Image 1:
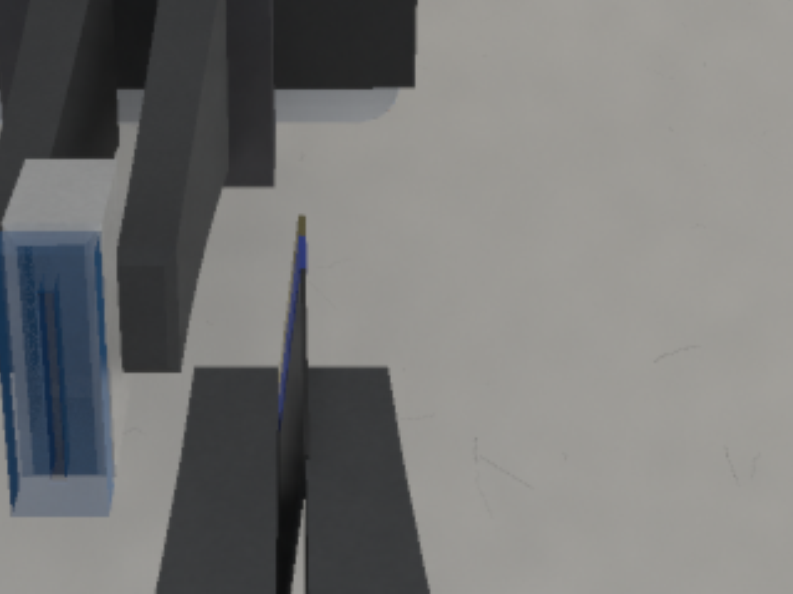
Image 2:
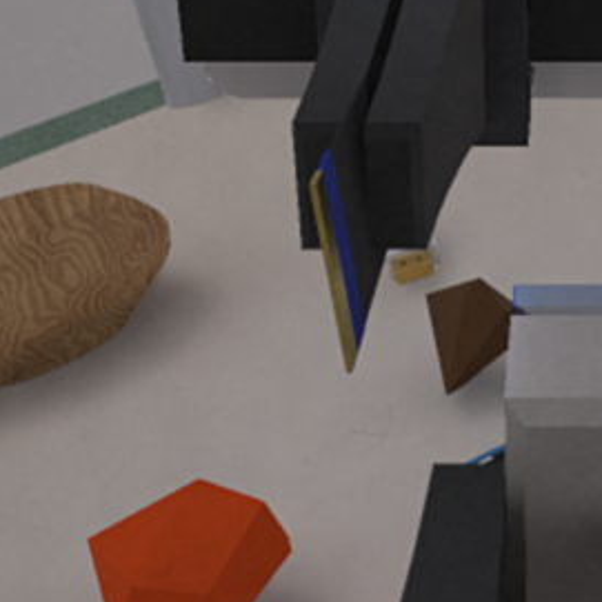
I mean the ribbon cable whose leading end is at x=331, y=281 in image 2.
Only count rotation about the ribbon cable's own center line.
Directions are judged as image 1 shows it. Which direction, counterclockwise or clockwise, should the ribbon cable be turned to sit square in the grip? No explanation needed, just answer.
counterclockwise

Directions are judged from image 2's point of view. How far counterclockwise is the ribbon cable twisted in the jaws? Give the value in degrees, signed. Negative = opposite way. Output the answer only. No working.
6.5

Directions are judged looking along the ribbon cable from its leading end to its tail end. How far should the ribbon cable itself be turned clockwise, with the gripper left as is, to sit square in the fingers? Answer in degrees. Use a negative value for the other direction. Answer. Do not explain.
6.5
